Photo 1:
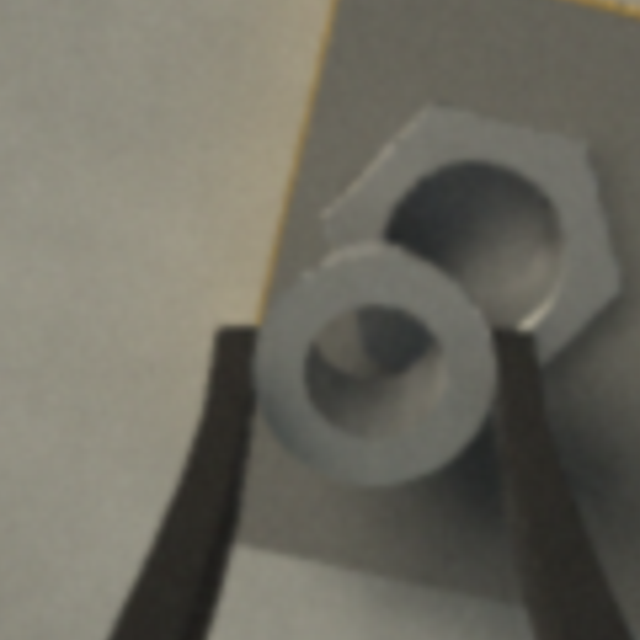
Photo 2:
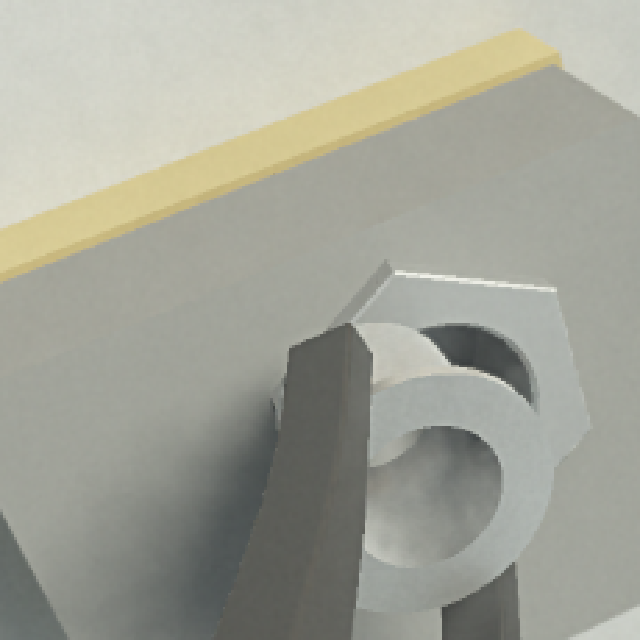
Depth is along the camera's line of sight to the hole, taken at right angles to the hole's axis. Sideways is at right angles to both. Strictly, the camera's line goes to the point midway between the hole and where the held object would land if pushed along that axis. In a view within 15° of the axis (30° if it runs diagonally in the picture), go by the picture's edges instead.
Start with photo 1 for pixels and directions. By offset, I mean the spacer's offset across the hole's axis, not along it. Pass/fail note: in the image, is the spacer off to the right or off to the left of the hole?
Off to the left
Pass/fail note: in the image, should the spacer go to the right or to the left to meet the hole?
To the right
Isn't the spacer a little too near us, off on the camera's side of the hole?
No
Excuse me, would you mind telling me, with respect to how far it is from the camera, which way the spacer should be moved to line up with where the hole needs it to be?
Nearer the camera
